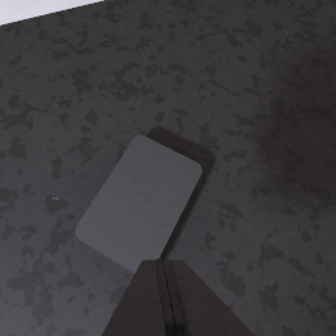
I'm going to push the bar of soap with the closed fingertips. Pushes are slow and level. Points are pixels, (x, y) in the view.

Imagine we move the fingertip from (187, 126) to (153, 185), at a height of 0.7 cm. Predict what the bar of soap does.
It slides along with almost no turn.
